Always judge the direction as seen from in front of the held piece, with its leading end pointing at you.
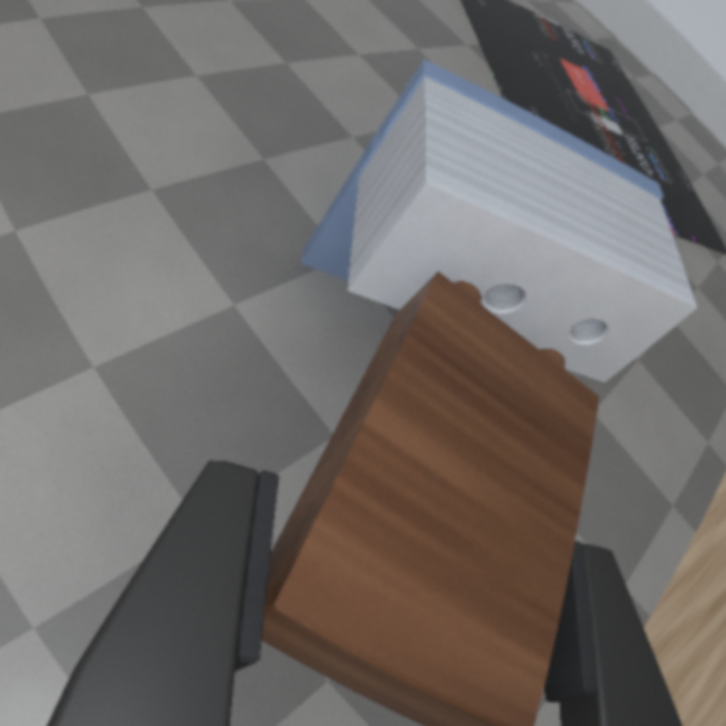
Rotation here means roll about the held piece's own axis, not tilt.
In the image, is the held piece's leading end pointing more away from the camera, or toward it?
away
